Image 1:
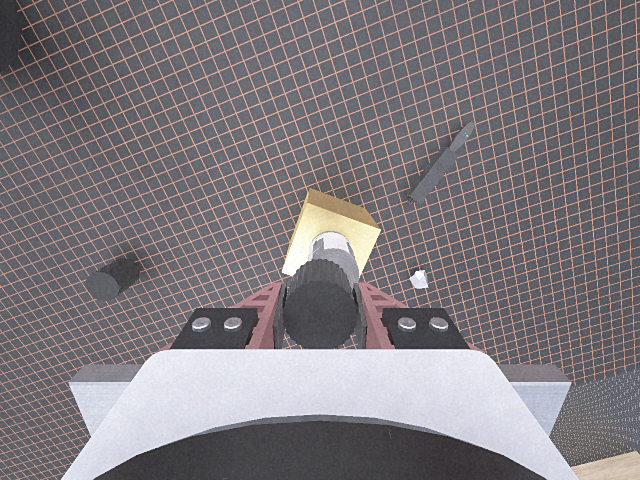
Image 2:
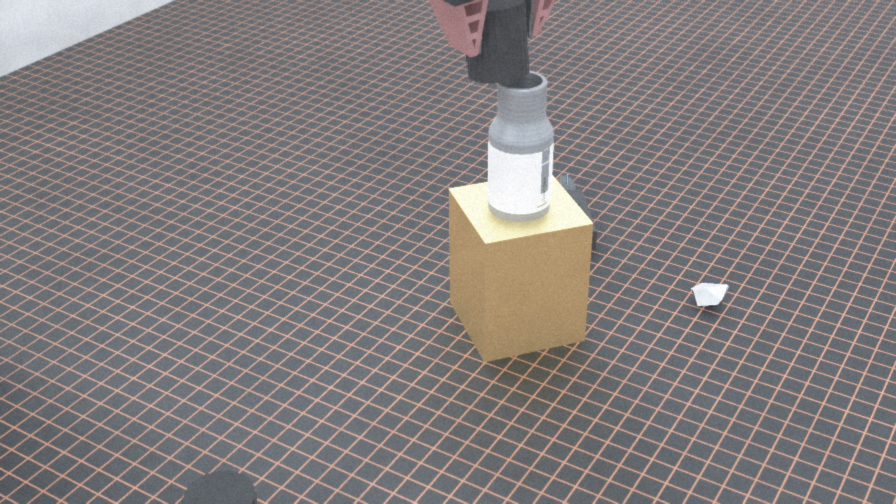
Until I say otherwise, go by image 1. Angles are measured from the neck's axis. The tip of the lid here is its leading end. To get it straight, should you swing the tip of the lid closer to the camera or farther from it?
closer
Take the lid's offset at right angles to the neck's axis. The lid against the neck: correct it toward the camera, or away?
away
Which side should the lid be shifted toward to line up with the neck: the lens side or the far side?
the far side
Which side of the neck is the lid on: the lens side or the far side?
the lens side
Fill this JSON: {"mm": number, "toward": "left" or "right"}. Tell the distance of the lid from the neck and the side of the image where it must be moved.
{"mm": 6.7, "toward": "right"}
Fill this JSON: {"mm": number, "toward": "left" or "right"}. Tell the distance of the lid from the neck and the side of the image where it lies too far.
{"mm": 6.7, "toward": "left"}
